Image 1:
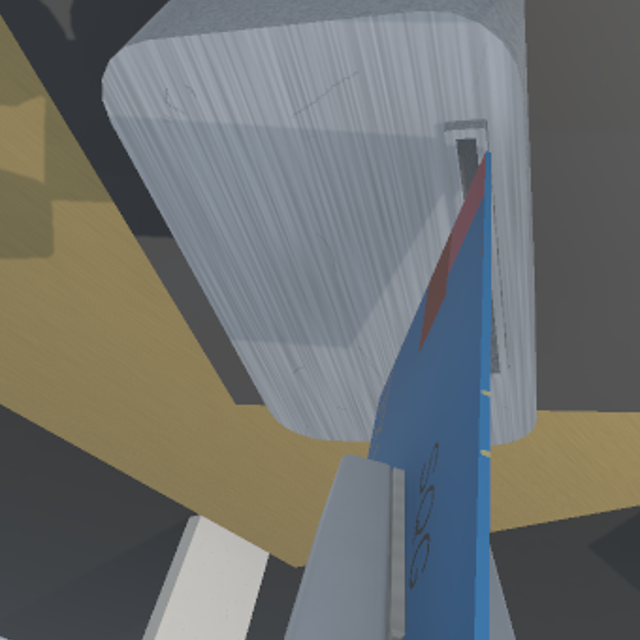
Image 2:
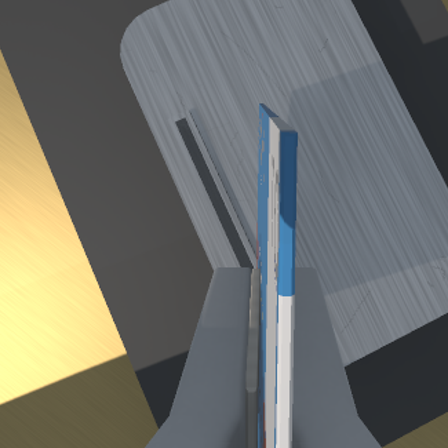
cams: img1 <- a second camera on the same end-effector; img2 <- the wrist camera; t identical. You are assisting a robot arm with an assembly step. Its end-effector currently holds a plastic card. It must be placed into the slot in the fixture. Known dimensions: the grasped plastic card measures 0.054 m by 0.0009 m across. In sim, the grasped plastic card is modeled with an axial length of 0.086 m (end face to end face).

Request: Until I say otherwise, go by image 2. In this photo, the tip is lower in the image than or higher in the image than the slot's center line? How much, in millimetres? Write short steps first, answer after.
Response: Tip at (259, 214), slot at (225, 218)
Gap along the axis ≈ 5.8 mm
Pushed straight in, it lands at (259, 212)
Its miss has a component of 5.7 px toward the top of the picture
Scale that way ≈ 4.01 px/mm
Offset = 5.7 / 4.01 = 1.4 mm
=> Higher, 1.4 mm
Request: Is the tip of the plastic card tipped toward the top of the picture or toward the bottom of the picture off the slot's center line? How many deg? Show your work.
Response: Tip at (259, 214)
50 mm back along its center line: (264, 310)
If it were straight, that would be at (253, 243)
The difference has a component of 67.9 px toward the bottom of the picture
At about 7.67 px/mm, that's 67.9 / 7.67 = 8.9 mm
Its rear end leans asin(8.9 / 50) = 10° that way, so its tip points toward the top of the picture
=> Up, 10 degrees
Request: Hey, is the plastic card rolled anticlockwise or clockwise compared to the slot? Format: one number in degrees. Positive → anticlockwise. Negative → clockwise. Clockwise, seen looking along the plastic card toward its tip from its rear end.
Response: -26
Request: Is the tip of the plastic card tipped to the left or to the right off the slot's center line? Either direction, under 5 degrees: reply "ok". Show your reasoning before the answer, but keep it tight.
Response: Tip at (259, 214)
50 mm back along its center line: (264, 310)
If it were straight, that would be at (253, 243)
The difference has a component of 11.7 px to the right
At about 7.41 px/mm, that's 11.7 / 7.41 = 1.6 mm
Its rear end leans asin(1.6 / 50) = 2° that way, so its tip points to the left
=> ok
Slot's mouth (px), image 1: (481, 276)
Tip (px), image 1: (427, 291)
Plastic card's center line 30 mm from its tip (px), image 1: (407, 429)
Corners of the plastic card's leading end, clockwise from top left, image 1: (482, 158), (488, 160), (386, 392), (381, 391)
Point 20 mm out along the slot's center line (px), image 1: (475, 369)
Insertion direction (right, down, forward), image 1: [0.13, -0.69, 0.71]
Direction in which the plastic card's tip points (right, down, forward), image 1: [0.10, -0.55, 0.83]
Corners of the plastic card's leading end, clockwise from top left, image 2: (259, 108), (262, 109), (259, 318), (255, 318)
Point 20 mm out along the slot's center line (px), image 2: (216, 226)
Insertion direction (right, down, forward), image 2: [-0.02, 0.13, 0.99]
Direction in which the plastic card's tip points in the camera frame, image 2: [-0.06, -0.05, 1.00]
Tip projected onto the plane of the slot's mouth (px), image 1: (431, 267)
